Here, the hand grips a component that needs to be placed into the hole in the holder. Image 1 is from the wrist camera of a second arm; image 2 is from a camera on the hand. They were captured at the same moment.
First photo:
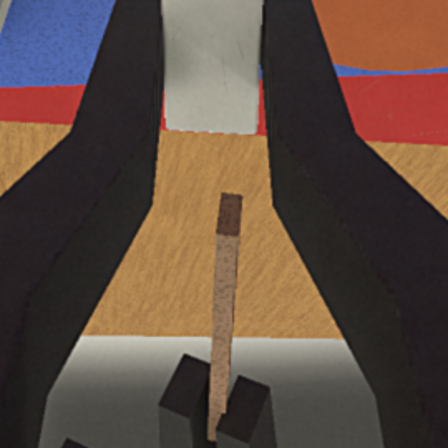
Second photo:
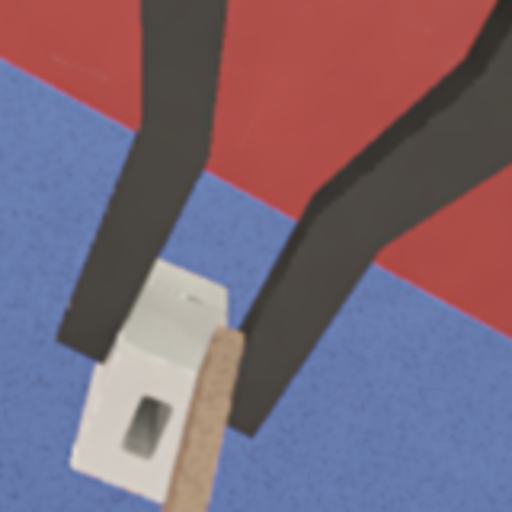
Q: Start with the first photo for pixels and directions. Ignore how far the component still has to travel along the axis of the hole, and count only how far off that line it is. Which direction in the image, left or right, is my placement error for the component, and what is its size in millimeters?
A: Right, 2.5 mm

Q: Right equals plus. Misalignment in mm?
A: 2.5 mm

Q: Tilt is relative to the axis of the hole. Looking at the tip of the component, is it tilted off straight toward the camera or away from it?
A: Toward

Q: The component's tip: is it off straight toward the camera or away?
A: Toward, by 10°.

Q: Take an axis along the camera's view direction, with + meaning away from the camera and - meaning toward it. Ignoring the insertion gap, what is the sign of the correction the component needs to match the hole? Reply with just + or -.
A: +

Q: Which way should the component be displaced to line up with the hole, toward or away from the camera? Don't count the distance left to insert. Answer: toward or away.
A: away
